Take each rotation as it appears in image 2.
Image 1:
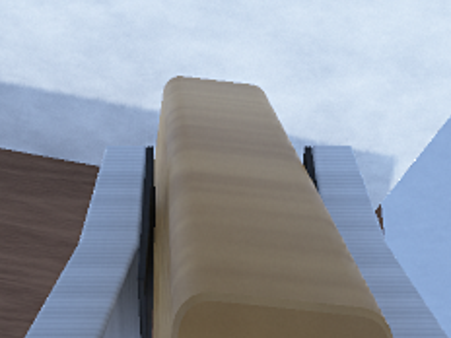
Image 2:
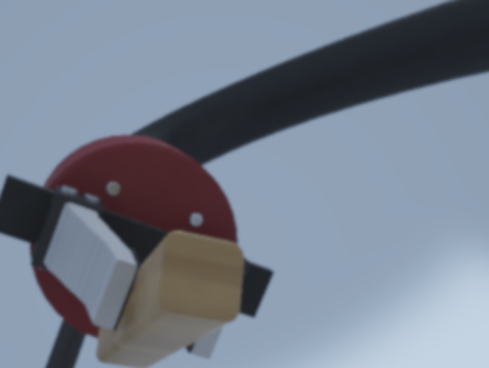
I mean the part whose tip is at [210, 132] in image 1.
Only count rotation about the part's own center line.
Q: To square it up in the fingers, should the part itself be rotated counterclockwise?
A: No
